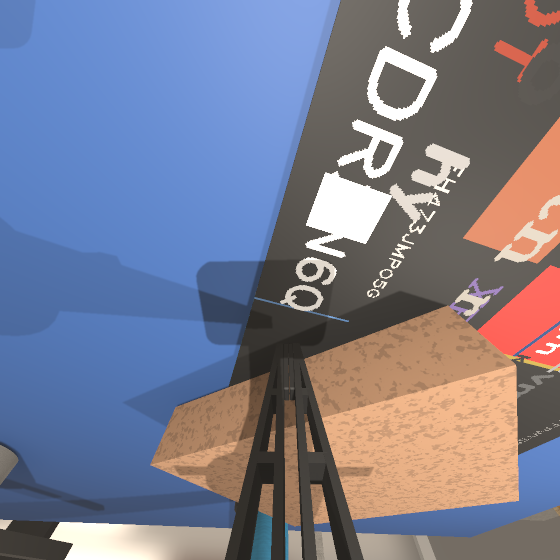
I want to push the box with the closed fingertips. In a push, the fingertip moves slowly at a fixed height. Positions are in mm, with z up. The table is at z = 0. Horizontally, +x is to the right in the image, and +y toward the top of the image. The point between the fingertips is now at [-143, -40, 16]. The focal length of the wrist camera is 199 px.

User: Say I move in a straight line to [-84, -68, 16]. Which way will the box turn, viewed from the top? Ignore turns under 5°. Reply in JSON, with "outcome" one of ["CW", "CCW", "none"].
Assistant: {"outcome": "CW"}

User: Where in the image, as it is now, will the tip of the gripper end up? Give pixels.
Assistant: [385, 383]

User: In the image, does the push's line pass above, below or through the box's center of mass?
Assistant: Above it

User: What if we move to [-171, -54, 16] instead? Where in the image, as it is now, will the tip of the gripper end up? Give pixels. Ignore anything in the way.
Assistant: [237, 365]

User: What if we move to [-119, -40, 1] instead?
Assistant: [327, 328]

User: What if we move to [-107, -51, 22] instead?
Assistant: [356, 373]

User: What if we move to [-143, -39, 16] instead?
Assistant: [286, 348]

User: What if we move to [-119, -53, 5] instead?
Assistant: [325, 350]
